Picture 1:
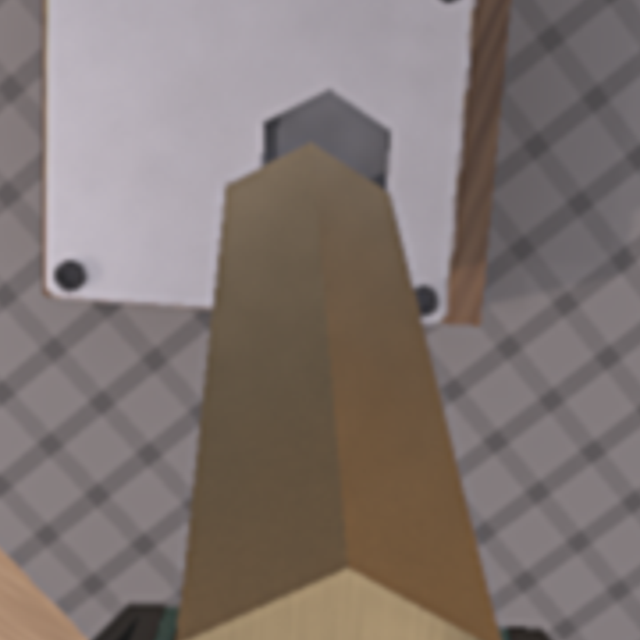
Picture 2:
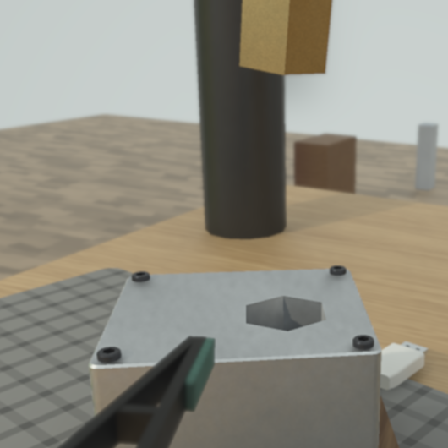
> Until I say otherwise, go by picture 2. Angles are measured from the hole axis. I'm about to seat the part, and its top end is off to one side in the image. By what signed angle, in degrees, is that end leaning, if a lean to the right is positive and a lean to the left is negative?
5°
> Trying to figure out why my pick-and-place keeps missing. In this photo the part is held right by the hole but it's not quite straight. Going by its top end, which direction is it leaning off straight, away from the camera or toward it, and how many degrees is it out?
Toward the camera, 7°
